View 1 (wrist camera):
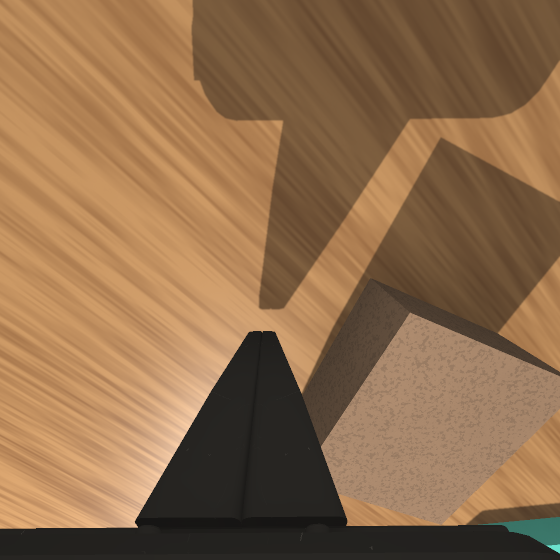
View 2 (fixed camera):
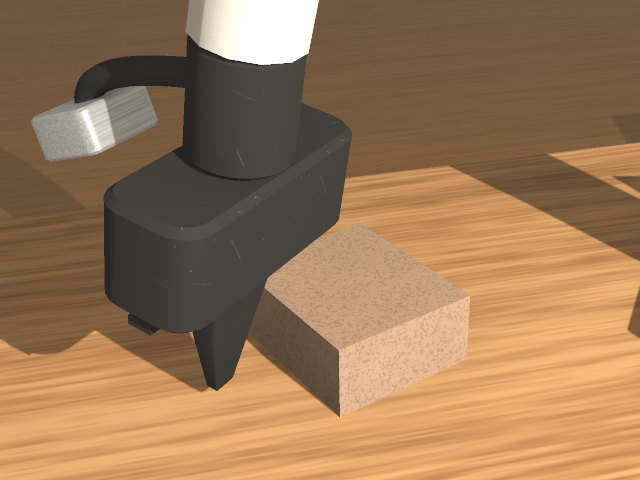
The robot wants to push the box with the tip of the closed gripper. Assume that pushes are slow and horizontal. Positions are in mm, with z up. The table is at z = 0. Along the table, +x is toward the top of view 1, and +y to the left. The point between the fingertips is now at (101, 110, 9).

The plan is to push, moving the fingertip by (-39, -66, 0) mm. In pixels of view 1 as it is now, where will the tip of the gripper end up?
(376, 394)

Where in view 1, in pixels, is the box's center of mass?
(405, 401)

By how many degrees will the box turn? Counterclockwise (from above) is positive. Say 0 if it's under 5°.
22

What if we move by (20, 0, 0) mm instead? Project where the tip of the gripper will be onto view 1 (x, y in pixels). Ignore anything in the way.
(261, 300)

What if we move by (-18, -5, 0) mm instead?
(272, 362)

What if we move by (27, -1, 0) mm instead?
(262, 288)

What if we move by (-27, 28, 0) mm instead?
(214, 377)

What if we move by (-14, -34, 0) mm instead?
(323, 356)
